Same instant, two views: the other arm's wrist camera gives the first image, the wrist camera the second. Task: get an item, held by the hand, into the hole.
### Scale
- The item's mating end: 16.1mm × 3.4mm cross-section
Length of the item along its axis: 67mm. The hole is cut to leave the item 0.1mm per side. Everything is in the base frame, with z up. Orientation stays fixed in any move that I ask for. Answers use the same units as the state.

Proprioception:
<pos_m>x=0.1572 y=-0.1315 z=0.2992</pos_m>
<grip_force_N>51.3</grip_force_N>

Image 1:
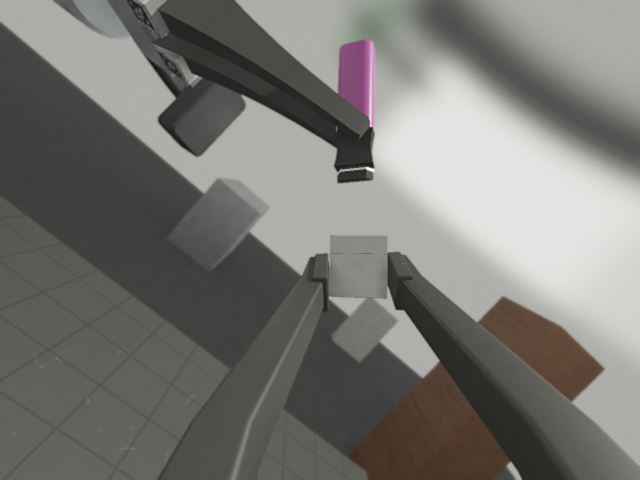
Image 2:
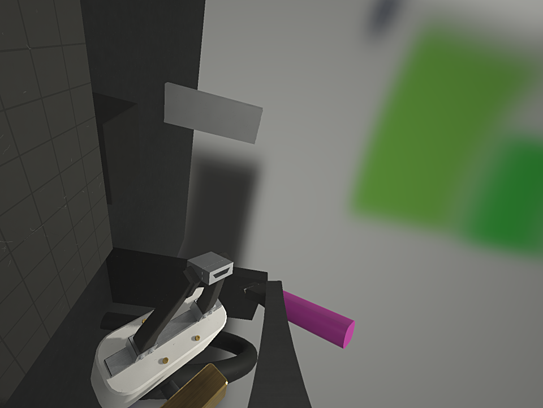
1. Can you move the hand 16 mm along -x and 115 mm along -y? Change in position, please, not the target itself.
x=-0.0160 y=-0.1150 z=0.0000
